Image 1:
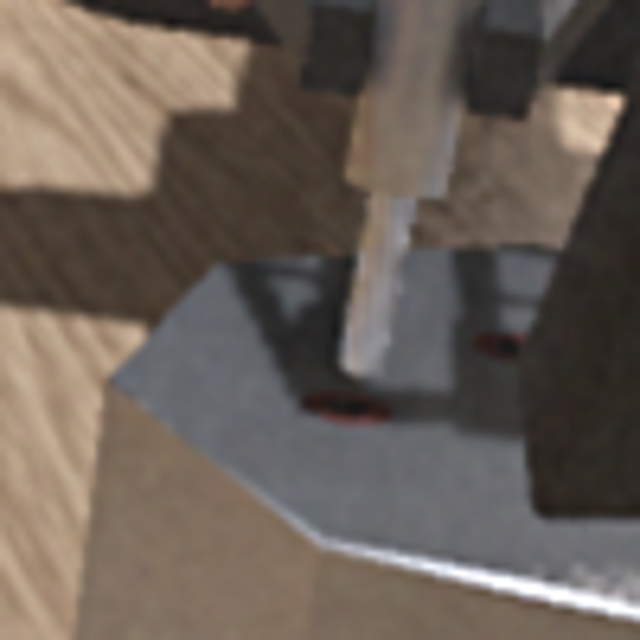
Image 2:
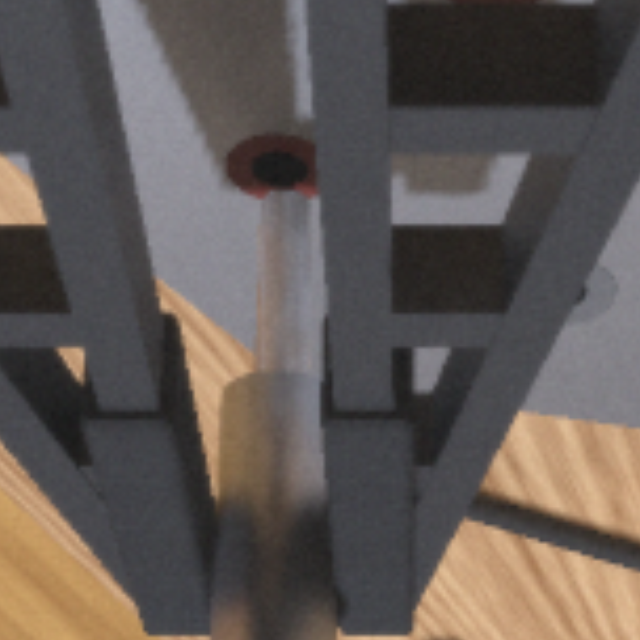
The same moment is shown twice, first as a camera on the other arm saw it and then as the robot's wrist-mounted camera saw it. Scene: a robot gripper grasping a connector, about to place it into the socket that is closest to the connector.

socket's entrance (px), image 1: [346, 408]
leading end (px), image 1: [360, 373]
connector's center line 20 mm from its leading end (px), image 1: [399, 161]
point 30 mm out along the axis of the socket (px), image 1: [395, 88]
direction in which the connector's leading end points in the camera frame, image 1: [-0.11, 0.91, 0.39]
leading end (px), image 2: [286, 199]
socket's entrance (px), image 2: [279, 169]
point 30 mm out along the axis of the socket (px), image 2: [256, 510]
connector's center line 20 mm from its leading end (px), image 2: [279, 425]
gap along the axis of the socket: 3.3 mm
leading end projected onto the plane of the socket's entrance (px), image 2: [289, 164]
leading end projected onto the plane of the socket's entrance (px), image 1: [355, 407]
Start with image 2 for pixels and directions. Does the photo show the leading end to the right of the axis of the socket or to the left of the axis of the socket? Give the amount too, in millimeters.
right, 0.7 mm
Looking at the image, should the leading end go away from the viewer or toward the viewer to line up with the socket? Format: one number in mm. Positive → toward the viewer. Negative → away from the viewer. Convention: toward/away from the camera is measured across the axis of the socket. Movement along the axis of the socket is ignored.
-0.7
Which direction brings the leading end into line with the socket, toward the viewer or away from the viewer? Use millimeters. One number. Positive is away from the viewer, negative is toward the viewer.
0.7
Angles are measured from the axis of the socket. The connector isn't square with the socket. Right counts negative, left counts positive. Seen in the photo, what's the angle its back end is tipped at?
-2°
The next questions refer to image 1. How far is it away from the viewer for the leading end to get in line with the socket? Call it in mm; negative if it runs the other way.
-0.7
